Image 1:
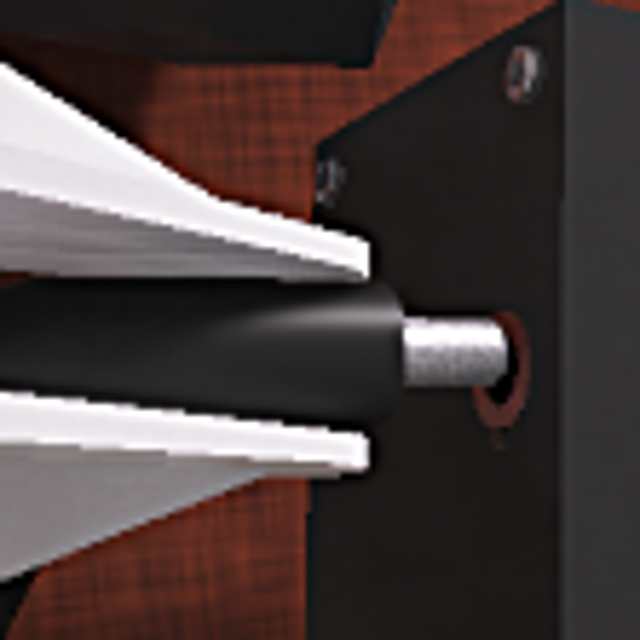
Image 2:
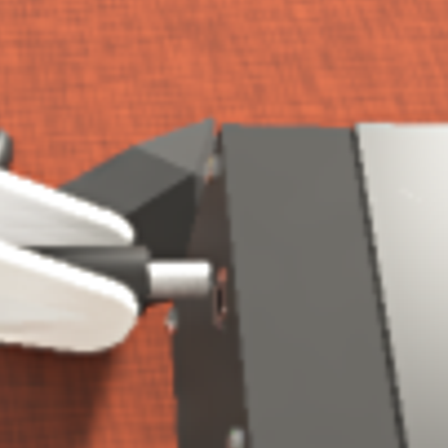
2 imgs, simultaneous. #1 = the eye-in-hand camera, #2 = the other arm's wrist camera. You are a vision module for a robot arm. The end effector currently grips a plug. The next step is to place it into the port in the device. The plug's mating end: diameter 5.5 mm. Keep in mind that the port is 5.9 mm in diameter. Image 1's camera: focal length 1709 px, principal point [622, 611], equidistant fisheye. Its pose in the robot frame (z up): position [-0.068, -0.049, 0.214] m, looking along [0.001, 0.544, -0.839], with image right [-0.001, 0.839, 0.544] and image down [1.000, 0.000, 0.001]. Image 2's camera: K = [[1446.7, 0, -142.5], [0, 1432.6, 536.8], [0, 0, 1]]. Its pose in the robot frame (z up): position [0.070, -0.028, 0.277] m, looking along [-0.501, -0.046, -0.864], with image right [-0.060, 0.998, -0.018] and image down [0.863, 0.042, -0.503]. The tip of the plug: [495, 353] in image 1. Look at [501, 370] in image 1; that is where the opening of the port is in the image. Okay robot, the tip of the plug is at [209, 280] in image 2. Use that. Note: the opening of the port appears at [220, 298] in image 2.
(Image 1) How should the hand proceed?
Swing the plug's rear end 3.9° toward the top of the picture, pivoting on its leading end. Move the plug 1.4 mm toward the bottom of the picture and 3.2 mm further from the camera. Then push it straight in.
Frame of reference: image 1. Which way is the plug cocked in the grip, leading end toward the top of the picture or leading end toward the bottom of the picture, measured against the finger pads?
up
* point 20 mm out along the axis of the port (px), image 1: [279, 353]
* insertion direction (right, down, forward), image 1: [0.84, 0.00, 0.54]
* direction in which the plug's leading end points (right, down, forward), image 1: [0.83, -0.07, 0.56]
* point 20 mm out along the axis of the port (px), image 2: [99, 293]
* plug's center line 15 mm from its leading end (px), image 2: [118, 281]
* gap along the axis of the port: 2.4 mm
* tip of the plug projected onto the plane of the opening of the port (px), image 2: [224, 280]
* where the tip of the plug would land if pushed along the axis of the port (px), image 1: [521, 355]
